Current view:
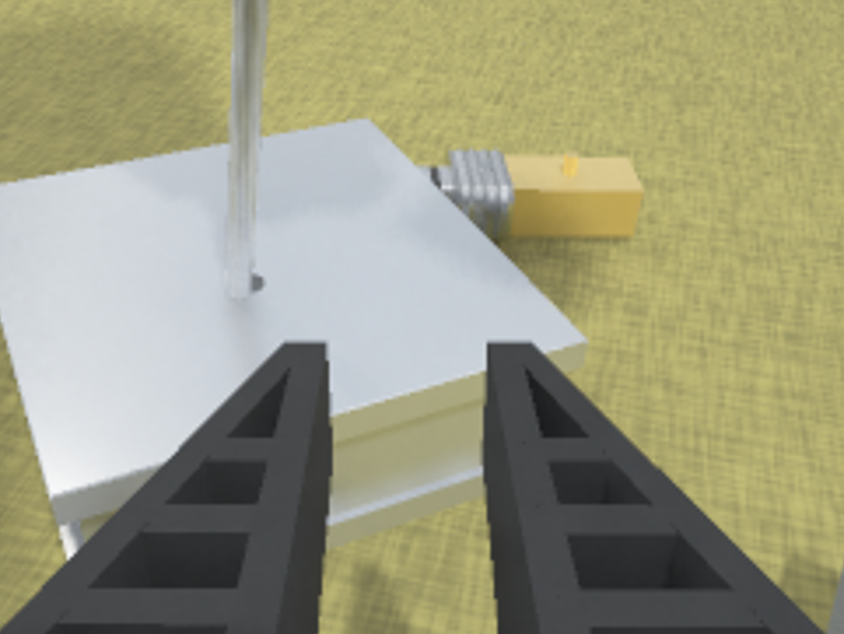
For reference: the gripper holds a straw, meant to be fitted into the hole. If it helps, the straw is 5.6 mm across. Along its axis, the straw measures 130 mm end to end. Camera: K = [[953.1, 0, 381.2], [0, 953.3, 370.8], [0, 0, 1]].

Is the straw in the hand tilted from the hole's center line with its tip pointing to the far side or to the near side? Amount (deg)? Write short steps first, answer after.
If it were straight, the straw would be seen about 54° from end-on
It's seen about 50° from end-on
Its top leans 54 - 50 = 4° to the near side, so its tip points to the far side
Answer: Far side, 4°
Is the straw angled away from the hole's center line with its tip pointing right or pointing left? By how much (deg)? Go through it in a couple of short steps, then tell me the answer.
Tip at (238, 289)
50 mm back along its center line: (248, 63)
If it were straight, that would be at (218, 52)
The difference has a component of 28.6 px right
At about 5.93 px/mm, that's 28.6 / 5.93 = 4.8 mm
Its top leans asin(4.8 / 50) = 6° that way, so its tip points left
Answer: Left, 6°
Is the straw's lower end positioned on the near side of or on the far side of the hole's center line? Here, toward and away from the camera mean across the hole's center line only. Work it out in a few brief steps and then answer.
Tip at (238, 289), hole at (247, 283)
Gap along the axis ≈ 0.5 mm
Pushed straight in, it lands at (238, 291)
Its miss has a component of 7.9 px to the near side
Scale that way ≈ 2.81 px/mm
Offset = 7.9 / 2.81 = 2.8 mm
Answer: Near side
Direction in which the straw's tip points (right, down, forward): [-0.14, 0.70, 0.70]
